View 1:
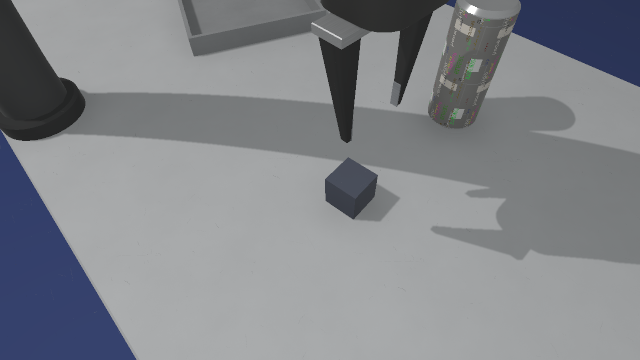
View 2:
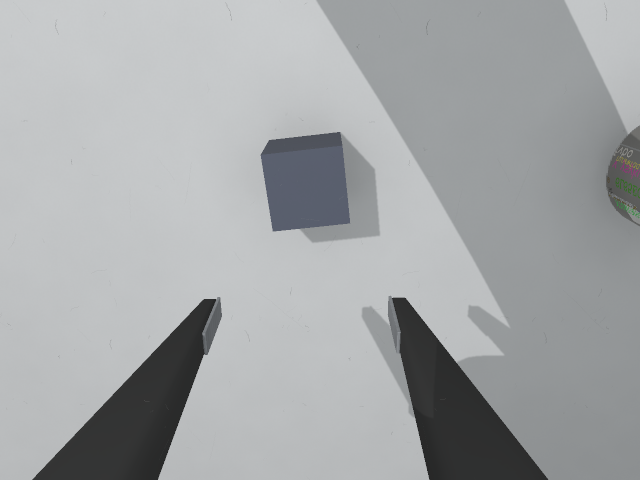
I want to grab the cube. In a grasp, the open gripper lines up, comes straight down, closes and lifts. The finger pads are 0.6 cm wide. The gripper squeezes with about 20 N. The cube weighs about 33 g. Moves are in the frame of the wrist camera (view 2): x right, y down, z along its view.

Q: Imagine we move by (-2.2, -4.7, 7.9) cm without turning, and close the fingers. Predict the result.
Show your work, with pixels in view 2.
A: Open fingertips: (204, 176) and (313, 175)
Their height above the table: 1.8 cm
Way in: a finger hits the cube at (312, 177).
Answer: A finger hits the cube on the way in.
